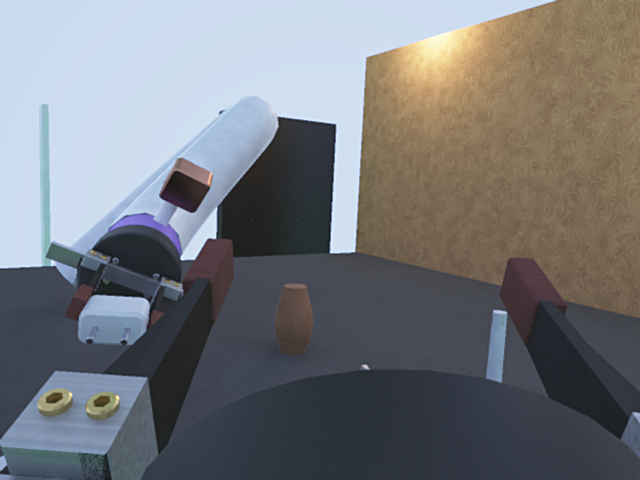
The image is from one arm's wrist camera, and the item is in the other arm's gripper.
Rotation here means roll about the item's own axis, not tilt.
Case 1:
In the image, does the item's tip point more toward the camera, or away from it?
Toward
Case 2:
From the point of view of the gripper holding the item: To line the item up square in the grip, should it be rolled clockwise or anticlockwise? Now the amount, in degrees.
Anticlockwise, 18 degrees
